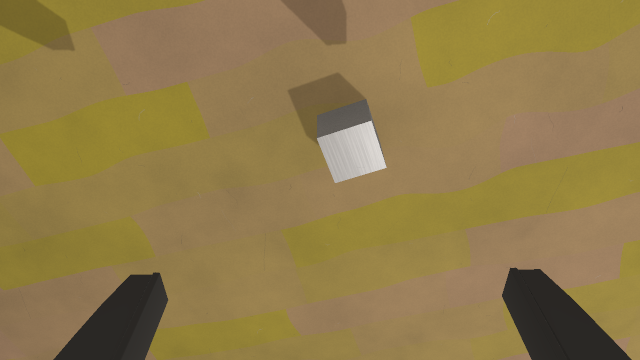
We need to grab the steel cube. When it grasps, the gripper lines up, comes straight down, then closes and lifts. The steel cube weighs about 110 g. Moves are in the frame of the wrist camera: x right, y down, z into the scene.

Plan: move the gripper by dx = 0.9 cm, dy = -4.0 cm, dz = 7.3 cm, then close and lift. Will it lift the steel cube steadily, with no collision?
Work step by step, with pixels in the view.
Open fingertips: [240, 162] and [457, 159]
Their height above the table: 1.3 cm
Way in: clear.
The fingers overlap it by 1.2 cm from their tips.
Width at the pads: 2.5 cm
Once gripped, the pads press on it about 10° from head-on.
Weight: about 110 g
Center of mass: [350, 140], 1.0 cm horizontally from the middle of where it's gripped
The pads can hold that.
Answer: Yes.

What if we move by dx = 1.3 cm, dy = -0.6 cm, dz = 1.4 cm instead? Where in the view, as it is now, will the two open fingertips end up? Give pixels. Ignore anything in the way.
[217, 256] and [524, 252]

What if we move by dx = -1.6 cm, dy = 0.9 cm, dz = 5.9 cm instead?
[178, 273] and [410, 270]

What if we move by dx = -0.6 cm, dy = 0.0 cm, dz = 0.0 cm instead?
[146, 285] and [486, 281]

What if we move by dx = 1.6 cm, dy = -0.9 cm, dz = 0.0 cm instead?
[218, 256] and [559, 251]
